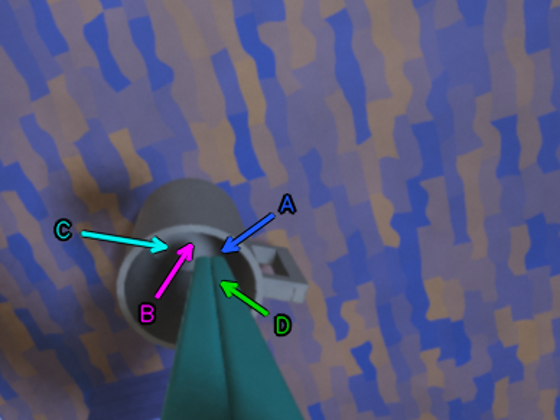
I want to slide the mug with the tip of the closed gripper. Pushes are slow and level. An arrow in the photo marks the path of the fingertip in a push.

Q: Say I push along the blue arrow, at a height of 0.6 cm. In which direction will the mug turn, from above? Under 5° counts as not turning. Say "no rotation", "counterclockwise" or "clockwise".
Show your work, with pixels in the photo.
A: The push goes from (272, 215) to (224, 250).
In the photo, it goes mostly left.
The center of mass is at (199, 250). Projected to the push's height, it's at (197, 231).
The push's line passes below the center of mass.
Pushing left, below the center of mass, turns it clockwise.
Answer: clockwise
